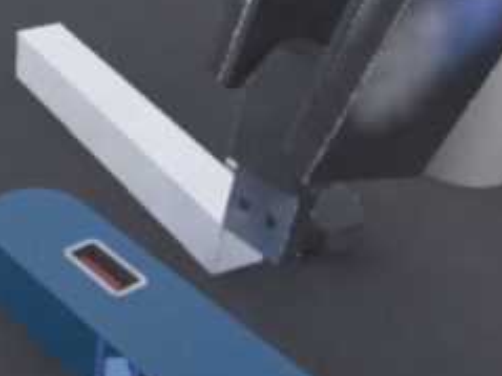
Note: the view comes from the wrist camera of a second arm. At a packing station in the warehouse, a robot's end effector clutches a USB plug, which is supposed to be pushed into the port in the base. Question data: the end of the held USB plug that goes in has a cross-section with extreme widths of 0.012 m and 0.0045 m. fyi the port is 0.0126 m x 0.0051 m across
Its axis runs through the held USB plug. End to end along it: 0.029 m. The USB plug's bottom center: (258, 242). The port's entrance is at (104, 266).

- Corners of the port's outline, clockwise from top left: (68, 252), (93, 241), (142, 281), (117, 292)
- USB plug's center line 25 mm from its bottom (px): (305, 82)
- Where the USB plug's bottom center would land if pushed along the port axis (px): (247, 289)
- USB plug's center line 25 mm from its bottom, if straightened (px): (293, 85)
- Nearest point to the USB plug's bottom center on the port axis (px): (109, 219)

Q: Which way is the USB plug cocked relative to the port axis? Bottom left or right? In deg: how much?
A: Left, 4°

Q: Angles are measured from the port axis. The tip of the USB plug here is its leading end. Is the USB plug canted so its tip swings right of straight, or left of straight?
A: Left

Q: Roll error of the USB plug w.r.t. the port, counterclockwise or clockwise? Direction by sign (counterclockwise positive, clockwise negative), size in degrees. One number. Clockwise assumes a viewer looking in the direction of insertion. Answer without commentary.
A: 0

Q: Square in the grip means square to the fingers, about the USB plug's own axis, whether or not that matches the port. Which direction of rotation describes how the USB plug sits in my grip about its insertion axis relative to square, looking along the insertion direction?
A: Counterclockwise

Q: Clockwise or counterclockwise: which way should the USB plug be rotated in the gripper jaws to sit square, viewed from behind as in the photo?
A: Clockwise

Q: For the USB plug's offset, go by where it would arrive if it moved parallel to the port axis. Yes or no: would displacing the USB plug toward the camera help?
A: No

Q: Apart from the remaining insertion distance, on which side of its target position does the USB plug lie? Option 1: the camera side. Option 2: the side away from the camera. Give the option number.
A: 1

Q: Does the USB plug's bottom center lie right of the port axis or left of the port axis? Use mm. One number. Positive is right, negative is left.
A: +23

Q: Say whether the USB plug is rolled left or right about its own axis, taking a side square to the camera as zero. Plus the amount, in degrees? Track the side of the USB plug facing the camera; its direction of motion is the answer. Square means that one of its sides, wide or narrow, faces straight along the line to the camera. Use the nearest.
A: Left, 36°
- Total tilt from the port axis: 5°
